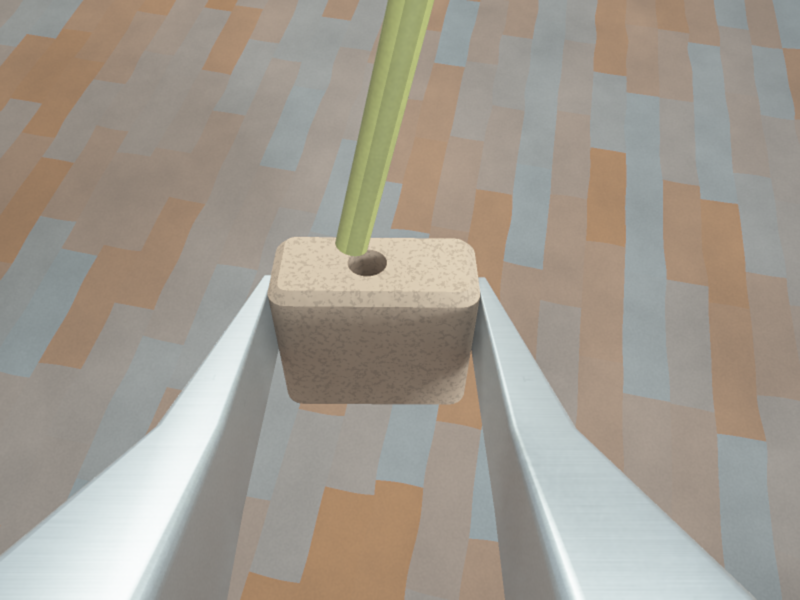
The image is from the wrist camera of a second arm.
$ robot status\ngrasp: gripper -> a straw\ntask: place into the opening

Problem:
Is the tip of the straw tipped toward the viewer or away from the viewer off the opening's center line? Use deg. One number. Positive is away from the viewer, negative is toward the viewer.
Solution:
-1.4
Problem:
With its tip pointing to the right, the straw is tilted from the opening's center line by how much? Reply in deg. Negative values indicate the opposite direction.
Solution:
-13.0
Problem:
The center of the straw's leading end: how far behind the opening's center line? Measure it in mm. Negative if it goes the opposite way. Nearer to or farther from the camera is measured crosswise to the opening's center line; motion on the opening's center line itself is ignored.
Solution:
-3.9
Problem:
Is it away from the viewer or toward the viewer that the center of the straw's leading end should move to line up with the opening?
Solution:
Away
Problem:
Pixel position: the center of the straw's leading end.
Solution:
(351, 245)
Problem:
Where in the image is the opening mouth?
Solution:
(367, 262)
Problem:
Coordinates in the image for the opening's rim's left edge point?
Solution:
(347, 263)
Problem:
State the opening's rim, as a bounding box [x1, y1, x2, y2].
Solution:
[347, 249, 386, 276]
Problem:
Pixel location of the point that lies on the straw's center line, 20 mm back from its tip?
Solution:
(372, 159)
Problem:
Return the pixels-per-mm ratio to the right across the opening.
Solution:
4.6
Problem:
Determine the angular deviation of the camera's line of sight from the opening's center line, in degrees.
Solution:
47.3
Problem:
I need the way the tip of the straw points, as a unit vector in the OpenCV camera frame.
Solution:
[-0.24, 0.70, 0.67]
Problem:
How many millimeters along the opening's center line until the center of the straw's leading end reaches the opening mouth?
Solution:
8.6 mm
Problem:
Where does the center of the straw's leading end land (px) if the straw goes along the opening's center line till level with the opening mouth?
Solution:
(353, 275)
